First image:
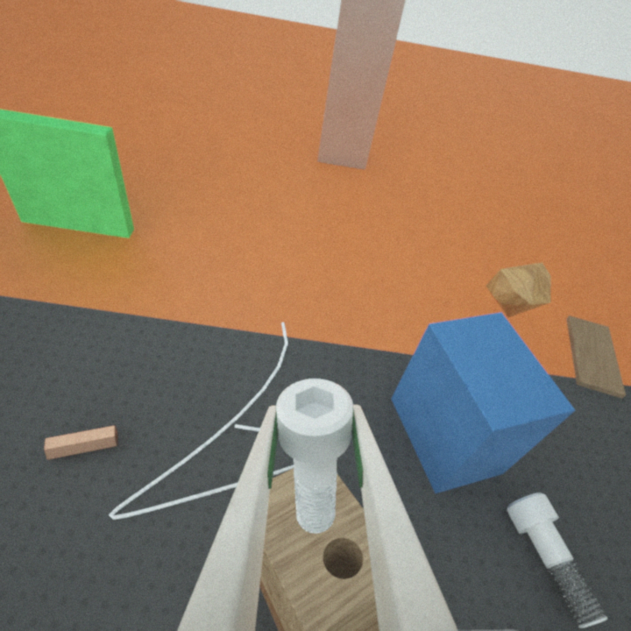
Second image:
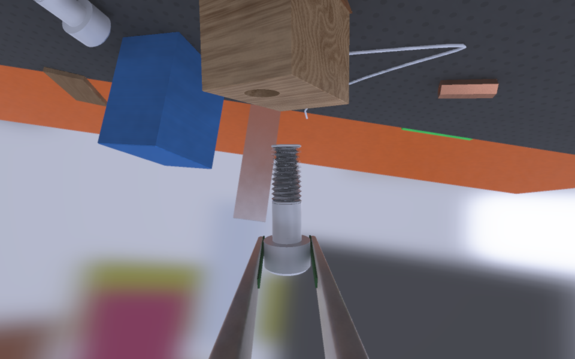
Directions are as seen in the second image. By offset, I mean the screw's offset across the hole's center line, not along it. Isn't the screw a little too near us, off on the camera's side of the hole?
No
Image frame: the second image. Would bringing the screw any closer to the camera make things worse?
No
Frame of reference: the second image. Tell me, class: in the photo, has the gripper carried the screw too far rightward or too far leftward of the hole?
It has carried it too far rightward.
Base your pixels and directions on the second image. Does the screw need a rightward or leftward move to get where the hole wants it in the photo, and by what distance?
Leftward, 11.7 mm
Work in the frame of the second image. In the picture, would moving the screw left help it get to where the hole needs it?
Yes
